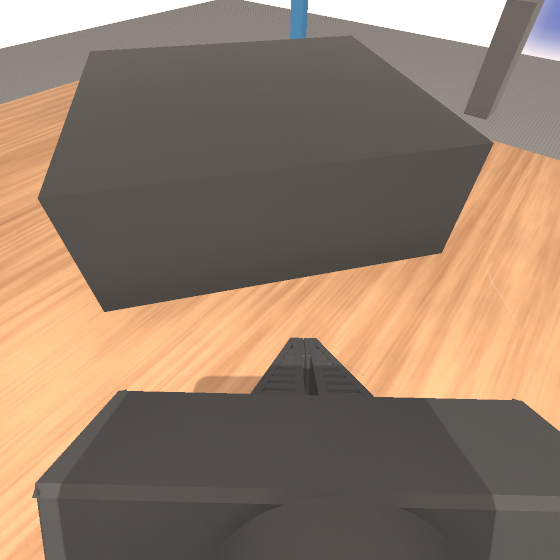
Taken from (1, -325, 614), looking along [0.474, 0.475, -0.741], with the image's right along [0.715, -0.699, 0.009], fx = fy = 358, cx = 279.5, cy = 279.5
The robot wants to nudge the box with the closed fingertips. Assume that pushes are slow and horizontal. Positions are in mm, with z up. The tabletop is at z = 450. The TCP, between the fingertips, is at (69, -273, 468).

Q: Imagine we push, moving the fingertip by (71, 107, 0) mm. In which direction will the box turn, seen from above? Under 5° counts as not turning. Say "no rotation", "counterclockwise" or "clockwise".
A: no rotation

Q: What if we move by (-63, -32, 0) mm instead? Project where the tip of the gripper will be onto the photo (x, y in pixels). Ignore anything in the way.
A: (244, 533)

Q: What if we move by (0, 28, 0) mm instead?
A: (261, 320)

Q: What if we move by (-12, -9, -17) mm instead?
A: (297, 401)
